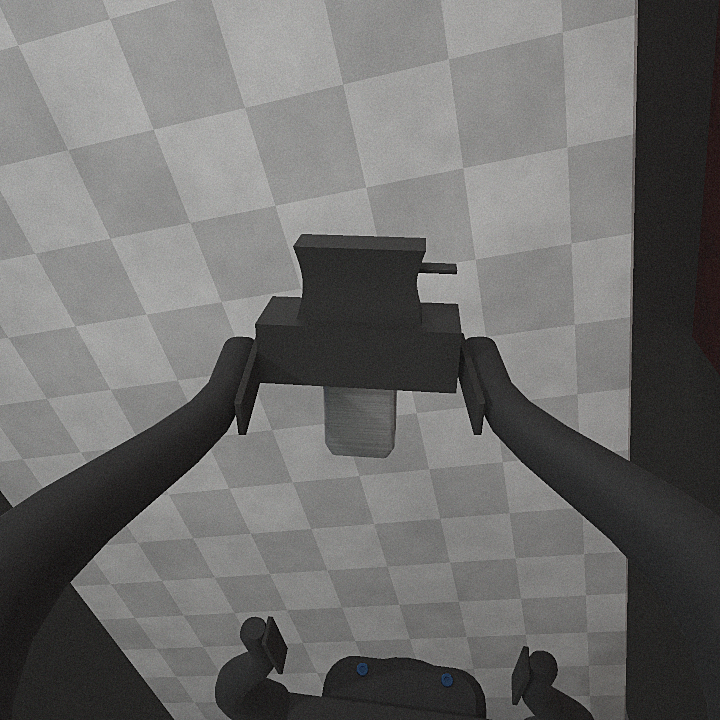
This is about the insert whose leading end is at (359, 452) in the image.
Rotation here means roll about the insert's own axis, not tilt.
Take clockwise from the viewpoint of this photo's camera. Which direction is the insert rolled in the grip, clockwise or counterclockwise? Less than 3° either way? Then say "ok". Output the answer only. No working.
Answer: clockwise

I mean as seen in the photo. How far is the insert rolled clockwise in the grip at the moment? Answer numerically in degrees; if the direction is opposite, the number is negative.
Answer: 6

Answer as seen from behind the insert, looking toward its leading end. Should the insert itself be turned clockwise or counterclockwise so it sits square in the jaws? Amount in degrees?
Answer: counterclockwise, 6°

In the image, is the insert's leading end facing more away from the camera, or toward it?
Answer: away
